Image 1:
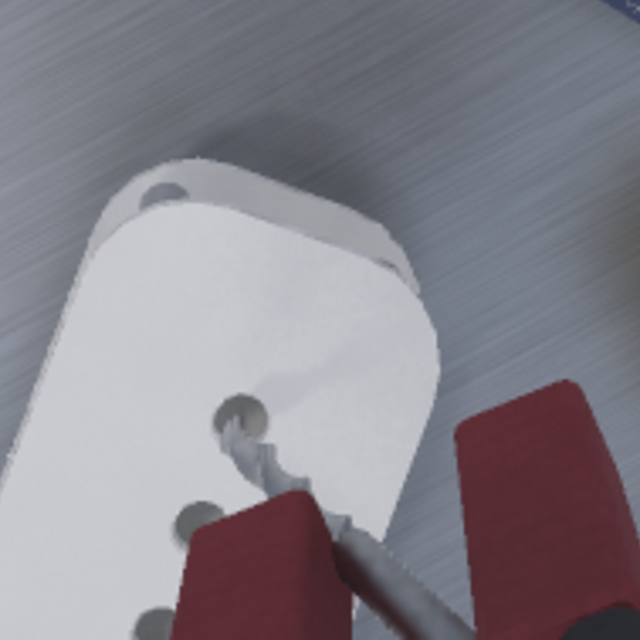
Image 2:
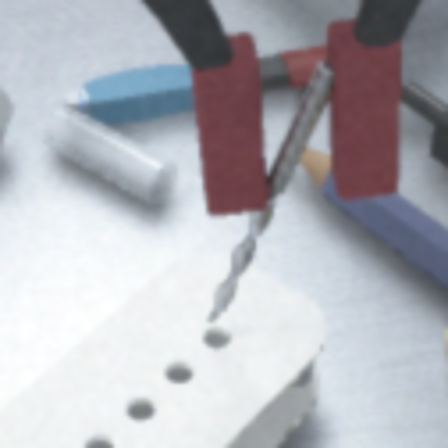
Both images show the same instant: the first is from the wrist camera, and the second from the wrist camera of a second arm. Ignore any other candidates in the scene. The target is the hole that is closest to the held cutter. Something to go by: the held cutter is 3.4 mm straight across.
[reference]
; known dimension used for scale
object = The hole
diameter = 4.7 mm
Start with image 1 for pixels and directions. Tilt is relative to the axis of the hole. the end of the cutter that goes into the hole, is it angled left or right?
left
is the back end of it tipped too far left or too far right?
right
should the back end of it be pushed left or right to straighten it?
left
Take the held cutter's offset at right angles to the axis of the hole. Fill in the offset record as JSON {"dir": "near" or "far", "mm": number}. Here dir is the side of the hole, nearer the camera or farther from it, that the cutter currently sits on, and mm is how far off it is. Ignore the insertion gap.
{"dir": "near", "mm": 0.8}
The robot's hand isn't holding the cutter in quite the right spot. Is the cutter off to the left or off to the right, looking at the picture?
It's off to the left.
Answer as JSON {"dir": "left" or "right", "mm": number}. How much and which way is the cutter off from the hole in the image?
{"dir": "left", "mm": 0.8}
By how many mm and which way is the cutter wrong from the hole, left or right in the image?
0.8 mm left
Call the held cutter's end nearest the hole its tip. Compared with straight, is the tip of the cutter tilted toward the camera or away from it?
The tip is tilted 6.2° away from the camera.
